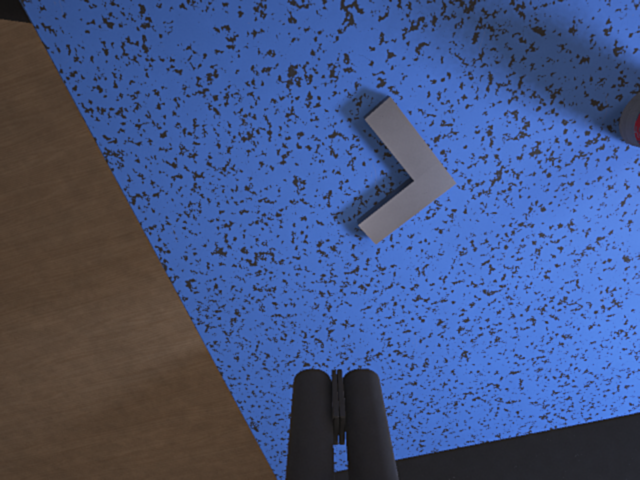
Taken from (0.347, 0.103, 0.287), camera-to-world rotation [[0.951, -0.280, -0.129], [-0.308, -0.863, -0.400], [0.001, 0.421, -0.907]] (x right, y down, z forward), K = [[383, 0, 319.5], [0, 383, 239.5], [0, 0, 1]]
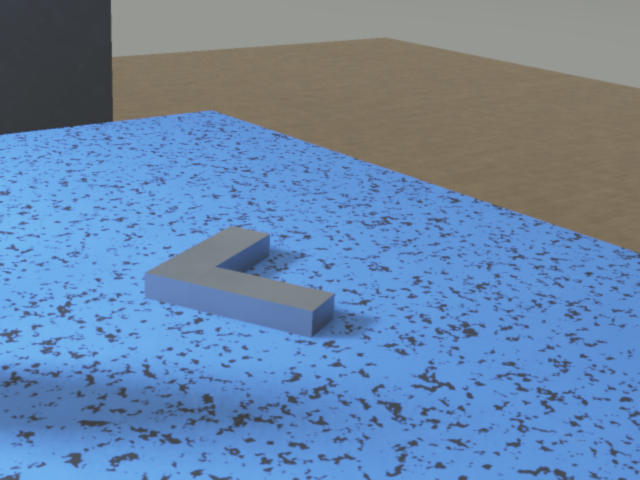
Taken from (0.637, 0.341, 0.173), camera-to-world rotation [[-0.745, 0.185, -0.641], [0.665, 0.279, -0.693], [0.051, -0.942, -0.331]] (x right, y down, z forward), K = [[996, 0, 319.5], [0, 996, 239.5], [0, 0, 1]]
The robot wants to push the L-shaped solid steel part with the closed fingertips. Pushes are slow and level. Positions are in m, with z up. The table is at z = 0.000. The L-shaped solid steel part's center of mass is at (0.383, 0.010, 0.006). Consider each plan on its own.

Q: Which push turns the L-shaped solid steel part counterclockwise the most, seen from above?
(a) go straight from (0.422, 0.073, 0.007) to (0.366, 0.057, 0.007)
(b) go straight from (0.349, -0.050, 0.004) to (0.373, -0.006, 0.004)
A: (a)
